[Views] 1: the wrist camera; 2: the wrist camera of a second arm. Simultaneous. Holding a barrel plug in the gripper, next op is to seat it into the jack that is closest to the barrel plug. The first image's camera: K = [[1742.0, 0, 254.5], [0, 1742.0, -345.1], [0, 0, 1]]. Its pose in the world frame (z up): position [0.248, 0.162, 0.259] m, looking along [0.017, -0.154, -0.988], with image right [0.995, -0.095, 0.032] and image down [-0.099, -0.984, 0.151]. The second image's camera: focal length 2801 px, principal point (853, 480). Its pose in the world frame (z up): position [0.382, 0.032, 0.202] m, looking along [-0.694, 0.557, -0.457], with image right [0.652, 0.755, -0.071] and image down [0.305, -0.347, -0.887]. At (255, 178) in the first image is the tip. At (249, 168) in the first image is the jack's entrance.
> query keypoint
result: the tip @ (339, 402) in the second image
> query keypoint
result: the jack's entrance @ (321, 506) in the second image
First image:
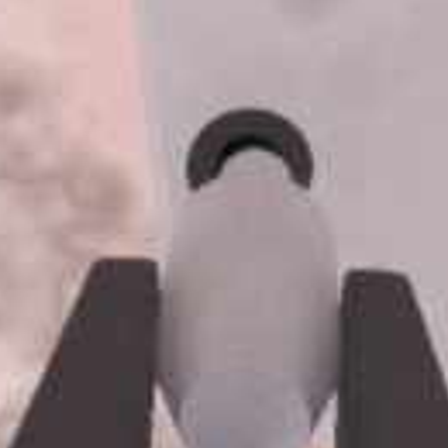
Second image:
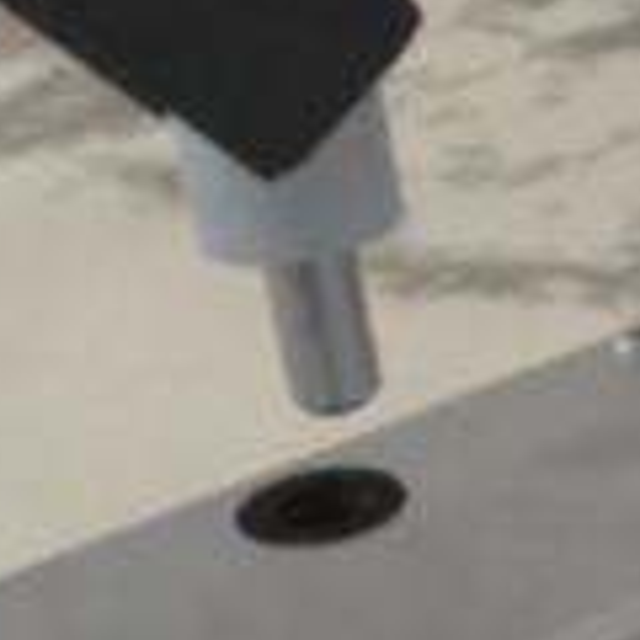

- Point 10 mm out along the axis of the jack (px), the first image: (253, 227)
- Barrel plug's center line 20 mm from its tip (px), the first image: (248, 321)
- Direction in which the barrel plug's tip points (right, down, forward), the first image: [0.02, -0.17, 0.99]
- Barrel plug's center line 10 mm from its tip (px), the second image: (305, 244)
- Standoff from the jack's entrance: 6.3 mm
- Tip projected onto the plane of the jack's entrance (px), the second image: (355, 496)
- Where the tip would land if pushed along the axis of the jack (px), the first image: (253, 143)
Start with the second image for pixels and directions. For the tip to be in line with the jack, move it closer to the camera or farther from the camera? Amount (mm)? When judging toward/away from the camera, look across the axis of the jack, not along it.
0.5 mm closer
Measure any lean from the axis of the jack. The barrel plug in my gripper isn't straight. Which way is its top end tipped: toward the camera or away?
Away from the camera.
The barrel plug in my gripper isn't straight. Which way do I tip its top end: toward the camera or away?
Toward the camera.
